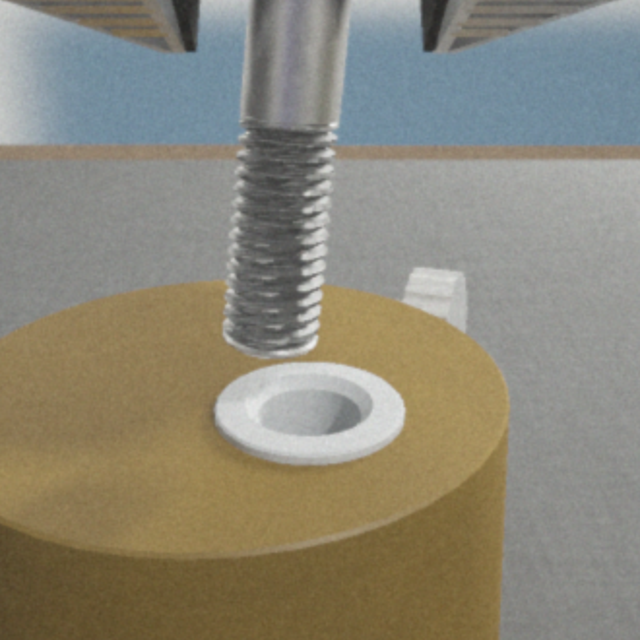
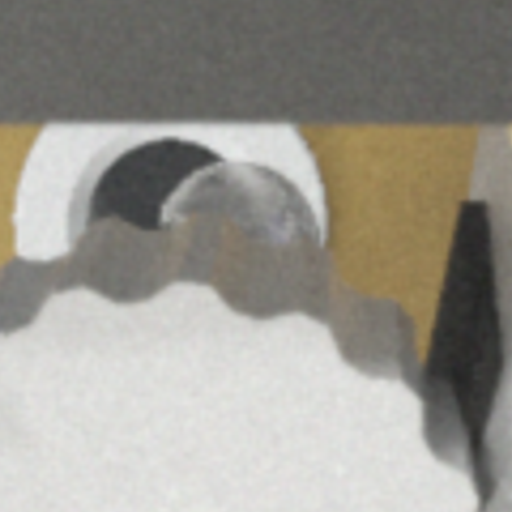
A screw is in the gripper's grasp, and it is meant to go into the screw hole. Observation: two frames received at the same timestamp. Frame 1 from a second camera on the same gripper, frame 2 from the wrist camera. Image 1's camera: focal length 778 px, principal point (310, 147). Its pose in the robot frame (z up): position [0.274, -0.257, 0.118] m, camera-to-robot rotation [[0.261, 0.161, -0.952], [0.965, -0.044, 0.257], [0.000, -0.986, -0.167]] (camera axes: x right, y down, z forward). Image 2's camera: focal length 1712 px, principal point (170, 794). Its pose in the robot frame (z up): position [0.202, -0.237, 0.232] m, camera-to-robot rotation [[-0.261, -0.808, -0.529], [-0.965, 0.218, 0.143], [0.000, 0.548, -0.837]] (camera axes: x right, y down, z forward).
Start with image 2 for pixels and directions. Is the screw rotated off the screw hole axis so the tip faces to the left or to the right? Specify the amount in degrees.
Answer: 5° right
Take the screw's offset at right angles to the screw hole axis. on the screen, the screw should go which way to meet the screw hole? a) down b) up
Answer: a
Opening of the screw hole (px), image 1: (309, 402)
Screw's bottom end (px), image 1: (269, 339)
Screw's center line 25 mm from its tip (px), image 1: (283, 190)
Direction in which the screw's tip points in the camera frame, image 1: [-0.09, 0.98, 0.16]
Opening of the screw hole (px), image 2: (171, 231)
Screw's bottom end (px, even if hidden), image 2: (239, 242)
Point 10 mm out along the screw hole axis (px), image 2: (171, 259)
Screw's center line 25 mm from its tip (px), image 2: (221, 327)
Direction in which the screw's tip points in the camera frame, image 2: [0.09, -0.55, 0.83]
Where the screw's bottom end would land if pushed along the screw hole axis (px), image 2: (235, 209)
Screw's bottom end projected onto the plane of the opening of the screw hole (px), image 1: (270, 409)
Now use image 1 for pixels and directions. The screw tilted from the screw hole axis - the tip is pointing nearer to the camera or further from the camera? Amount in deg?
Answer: 0°
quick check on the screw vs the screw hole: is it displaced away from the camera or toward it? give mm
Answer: toward the camera, 2.1 mm
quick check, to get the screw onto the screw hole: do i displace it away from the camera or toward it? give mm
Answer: away from the camera, 2.1 mm
